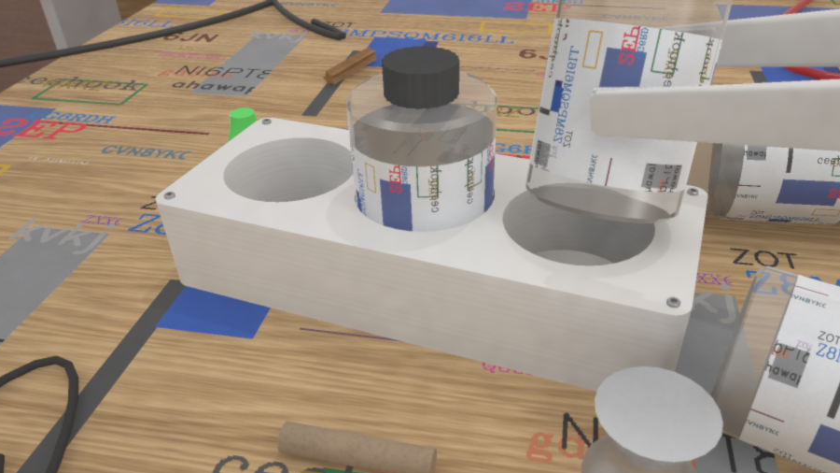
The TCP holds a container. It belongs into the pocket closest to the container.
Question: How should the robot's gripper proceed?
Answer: Tilt the container's back end 4 deg left and 20 deg closer to the camera, pivoting on its leading end. Move the container 7 mm left and 1 mm farther from the camera. Then slide it straight in.
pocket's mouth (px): (577, 220)
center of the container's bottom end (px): (599, 203)
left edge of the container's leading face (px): (530, 191)
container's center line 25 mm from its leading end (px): (614, 131)
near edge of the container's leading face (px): (600, 218)
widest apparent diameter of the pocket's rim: 152 px
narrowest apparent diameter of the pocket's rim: 81 px
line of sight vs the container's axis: 79 deg
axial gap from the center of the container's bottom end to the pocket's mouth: 9 mm
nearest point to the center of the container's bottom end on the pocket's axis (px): (580, 200)
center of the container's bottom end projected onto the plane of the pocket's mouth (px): (596, 224)
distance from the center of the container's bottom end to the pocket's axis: 7 mm
